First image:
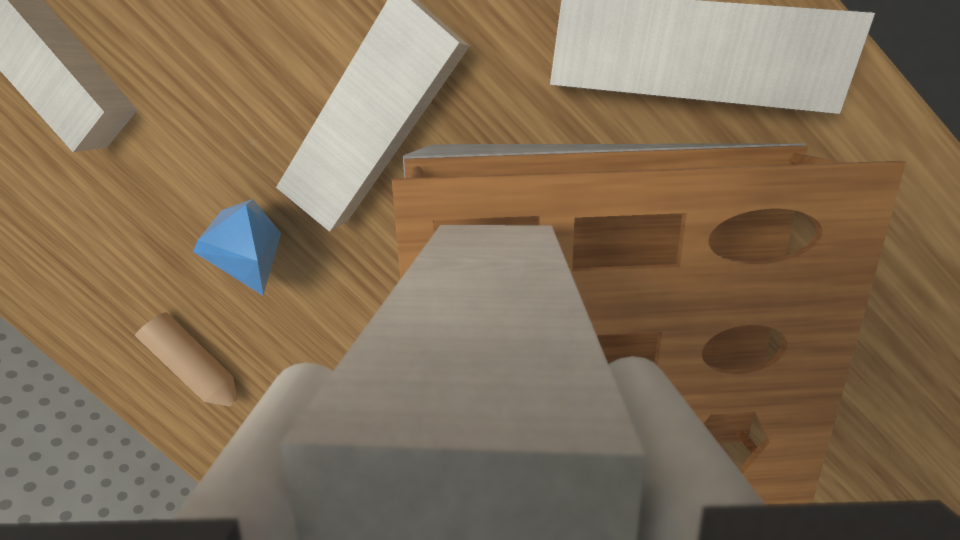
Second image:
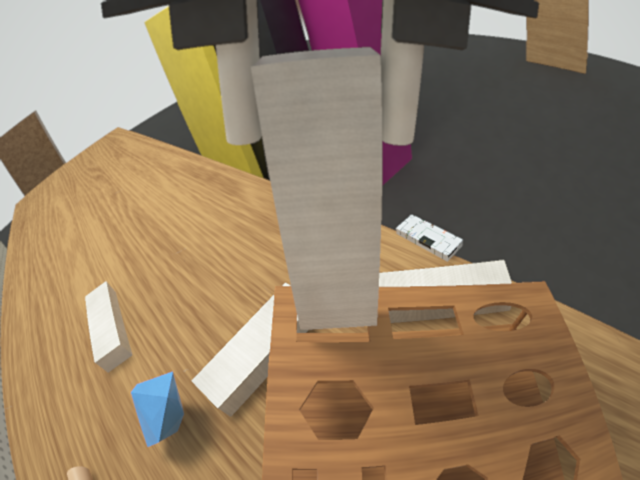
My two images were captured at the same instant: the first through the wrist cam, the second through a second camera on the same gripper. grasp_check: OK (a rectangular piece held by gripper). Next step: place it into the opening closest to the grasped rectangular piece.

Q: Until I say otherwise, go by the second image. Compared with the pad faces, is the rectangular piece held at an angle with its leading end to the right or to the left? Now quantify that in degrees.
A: 5 degrees right
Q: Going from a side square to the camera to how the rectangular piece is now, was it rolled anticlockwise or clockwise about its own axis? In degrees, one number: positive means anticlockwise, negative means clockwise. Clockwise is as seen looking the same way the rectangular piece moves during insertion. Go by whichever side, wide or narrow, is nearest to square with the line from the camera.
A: -1
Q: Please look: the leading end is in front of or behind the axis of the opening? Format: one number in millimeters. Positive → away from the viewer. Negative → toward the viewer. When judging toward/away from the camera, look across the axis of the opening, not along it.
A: 0.9
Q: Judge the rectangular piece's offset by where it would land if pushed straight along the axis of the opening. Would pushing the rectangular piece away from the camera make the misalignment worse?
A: Yes
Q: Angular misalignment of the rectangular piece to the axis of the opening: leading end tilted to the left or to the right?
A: Right
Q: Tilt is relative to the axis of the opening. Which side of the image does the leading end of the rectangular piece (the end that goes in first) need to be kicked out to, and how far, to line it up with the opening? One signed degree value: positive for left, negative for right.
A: 8°
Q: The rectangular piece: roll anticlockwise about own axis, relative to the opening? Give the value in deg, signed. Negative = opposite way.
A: -1
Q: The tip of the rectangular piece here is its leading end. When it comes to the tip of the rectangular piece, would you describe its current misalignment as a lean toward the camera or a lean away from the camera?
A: Toward
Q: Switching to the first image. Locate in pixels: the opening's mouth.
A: (487, 248)
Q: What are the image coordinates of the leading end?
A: (495, 257)
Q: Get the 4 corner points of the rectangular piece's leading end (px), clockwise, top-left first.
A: (440, 224), (551, 225), (549, 288), (442, 287)
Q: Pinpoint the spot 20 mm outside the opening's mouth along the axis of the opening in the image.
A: (492, 267)
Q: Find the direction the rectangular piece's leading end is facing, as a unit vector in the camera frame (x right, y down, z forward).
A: [0.06, -0.28, 0.96]
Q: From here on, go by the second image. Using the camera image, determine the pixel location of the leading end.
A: (337, 310)
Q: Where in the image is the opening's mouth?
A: (332, 323)
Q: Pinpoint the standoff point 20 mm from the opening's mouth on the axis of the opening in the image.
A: (335, 301)
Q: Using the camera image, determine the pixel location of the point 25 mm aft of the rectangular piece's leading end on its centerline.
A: (335, 275)
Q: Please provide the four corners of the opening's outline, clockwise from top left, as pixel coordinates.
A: (297, 306), (365, 306), (370, 341), (296, 342)
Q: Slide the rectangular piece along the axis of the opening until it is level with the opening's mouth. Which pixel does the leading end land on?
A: (336, 322)
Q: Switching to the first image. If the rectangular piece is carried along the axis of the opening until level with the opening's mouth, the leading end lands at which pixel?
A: (492, 247)
